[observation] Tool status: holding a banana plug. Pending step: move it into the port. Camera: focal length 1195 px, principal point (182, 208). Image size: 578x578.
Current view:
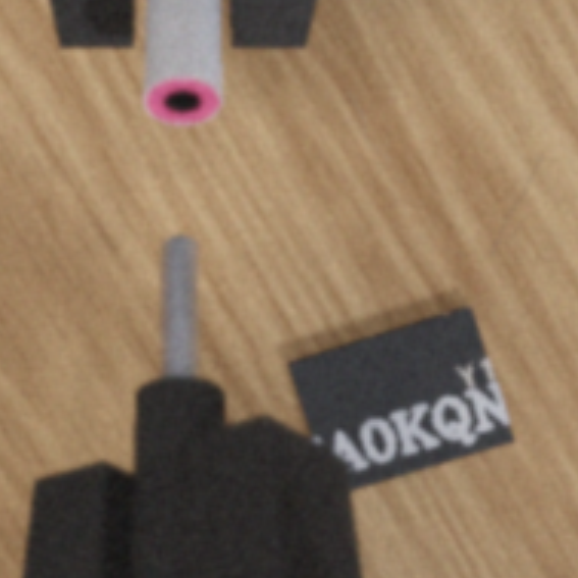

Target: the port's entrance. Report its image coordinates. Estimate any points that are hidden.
(182, 101)
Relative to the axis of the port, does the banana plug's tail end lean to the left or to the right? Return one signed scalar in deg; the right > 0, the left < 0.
0
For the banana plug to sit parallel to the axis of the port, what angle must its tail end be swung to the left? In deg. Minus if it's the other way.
0
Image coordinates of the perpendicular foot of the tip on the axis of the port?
(182, 220)
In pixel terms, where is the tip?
(179, 241)
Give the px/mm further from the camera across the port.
5.7
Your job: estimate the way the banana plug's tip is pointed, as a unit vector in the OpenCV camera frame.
[0.00, -0.82, 0.57]
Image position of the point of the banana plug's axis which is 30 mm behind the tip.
(180, 515)
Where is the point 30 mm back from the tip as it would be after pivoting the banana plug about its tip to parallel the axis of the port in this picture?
(179, 518)
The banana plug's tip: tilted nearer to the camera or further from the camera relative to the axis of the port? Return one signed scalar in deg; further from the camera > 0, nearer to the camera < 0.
2
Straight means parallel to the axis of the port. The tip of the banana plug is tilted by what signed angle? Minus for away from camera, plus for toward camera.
-2°
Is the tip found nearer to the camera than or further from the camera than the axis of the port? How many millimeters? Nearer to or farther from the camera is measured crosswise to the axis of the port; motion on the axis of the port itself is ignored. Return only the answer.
further, 4 mm
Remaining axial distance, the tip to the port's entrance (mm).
16 mm
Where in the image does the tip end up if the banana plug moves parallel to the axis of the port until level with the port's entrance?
(180, 124)
